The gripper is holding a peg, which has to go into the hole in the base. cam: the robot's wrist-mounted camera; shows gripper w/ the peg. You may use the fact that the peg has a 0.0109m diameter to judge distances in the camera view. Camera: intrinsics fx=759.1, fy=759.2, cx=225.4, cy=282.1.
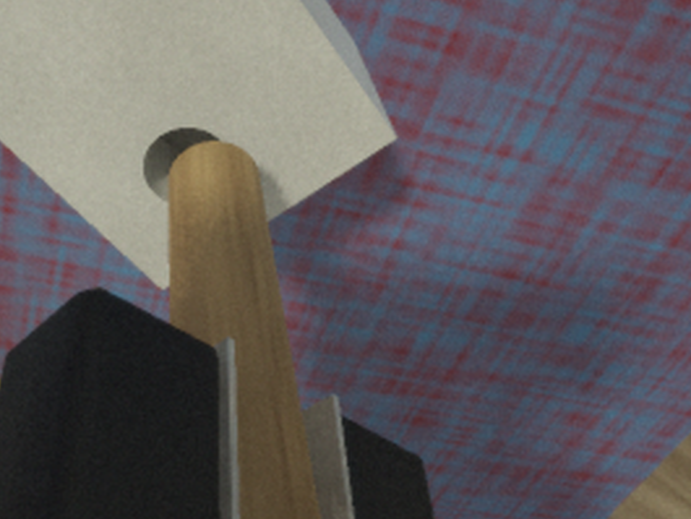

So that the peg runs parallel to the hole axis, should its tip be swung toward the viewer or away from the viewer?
away

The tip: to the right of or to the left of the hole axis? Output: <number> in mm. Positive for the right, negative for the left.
+3.2

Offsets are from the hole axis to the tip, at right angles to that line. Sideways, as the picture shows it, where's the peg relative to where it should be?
Too far right

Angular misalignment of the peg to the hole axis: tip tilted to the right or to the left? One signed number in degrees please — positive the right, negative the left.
-2

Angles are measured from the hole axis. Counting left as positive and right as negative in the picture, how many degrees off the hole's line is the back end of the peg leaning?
-2°

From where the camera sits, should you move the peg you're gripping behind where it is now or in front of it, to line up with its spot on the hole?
Behind

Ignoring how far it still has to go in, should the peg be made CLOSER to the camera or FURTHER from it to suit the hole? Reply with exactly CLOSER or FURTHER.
FURTHER
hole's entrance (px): (188, 168)
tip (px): (214, 181)
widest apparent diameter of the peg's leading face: 92 px
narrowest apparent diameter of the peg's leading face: 77 px
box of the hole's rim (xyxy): [143, 127, 233, 206]
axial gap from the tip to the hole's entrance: 9.1 mm
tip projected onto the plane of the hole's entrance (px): (212, 144)
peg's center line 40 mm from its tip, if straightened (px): (225, 449)
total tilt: 3 deg
